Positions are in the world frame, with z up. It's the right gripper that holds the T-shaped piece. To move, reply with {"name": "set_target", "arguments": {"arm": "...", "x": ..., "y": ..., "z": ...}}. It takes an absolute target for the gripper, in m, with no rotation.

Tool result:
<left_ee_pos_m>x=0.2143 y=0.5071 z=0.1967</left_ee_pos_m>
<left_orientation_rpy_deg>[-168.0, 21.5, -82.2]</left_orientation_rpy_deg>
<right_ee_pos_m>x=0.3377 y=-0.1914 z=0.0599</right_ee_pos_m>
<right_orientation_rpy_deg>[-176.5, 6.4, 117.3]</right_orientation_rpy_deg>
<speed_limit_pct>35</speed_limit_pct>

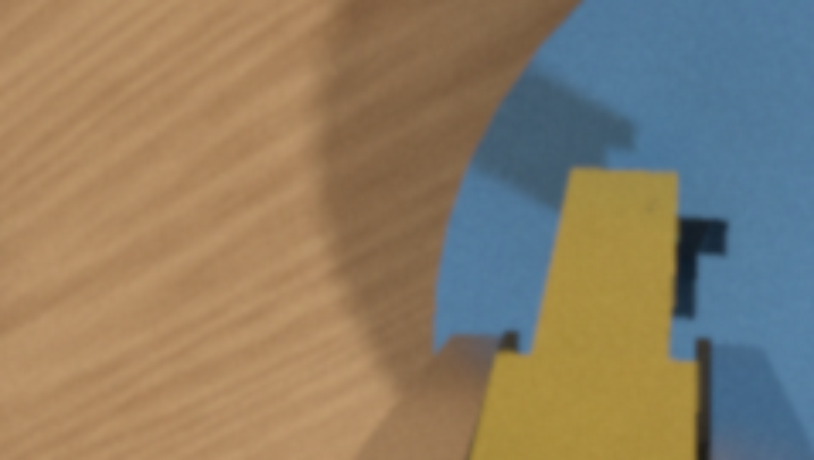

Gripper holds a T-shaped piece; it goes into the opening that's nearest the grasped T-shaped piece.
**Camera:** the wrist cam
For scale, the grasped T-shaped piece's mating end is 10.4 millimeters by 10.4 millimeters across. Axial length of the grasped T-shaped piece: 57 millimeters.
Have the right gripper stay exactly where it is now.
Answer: {"name": "set_target", "arguments": {"arm": "right", "x": 0.3377, "y": -0.1914, "z": 0.0599}}

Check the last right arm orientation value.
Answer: [-176.5, 6.4, 117.3]
